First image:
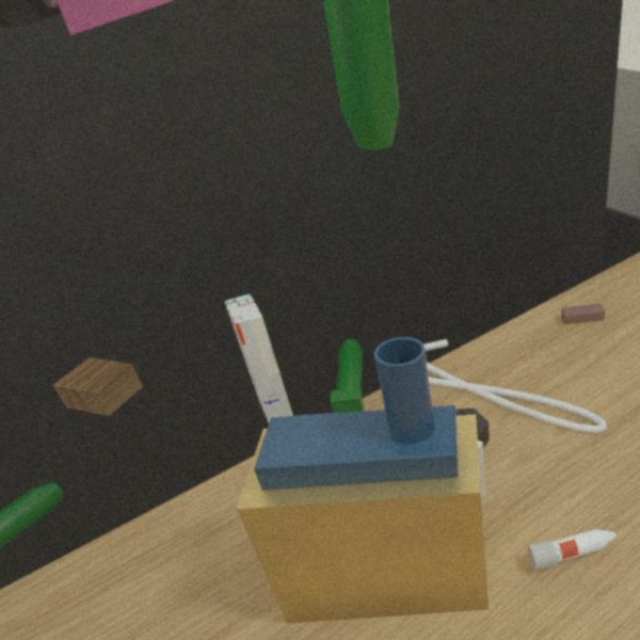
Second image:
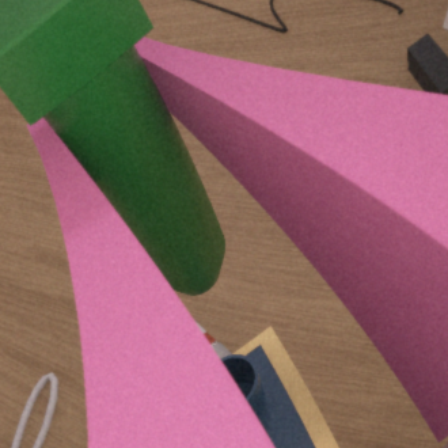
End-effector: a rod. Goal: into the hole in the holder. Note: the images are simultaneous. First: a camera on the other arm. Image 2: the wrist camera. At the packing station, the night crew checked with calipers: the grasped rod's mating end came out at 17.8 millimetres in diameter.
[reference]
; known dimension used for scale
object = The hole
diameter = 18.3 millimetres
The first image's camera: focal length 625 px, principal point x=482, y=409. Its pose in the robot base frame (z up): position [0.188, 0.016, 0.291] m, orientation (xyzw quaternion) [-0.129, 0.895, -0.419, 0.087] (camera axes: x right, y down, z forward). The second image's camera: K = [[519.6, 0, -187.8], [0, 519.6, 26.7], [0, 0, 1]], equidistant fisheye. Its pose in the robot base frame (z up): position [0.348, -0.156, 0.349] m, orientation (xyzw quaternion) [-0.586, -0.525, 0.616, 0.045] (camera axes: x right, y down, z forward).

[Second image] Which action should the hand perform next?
Move the rod 5.5 mm left and 3.0 mm down in the image. Then guide it straight in.
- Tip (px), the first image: x=375, y=144
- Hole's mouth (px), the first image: x=399, y=351
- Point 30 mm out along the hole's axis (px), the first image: x=389, y=286
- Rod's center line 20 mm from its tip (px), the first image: x=366, y=75
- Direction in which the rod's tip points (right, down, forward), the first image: [0.03, 0.77, 0.63]
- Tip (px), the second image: x=198, y=273
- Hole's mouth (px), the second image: x=230, y=382
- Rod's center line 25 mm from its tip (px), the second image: x=171, y=222
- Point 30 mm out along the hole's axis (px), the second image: x=218, y=359
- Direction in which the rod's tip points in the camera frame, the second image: [0.67, 0.70, 0.22]
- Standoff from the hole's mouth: 83.3 mm
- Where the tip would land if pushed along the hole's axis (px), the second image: x=239, y=366
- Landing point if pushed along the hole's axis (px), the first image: x=407, y=357
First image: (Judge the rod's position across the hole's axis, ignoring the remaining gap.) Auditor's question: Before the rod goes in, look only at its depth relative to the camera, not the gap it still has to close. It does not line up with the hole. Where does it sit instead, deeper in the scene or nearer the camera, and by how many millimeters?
Nearer the camera, 5.7 mm
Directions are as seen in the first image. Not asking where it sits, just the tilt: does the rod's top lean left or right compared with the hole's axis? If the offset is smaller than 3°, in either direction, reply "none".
none
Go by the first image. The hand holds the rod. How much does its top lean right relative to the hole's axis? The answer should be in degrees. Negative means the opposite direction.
+1
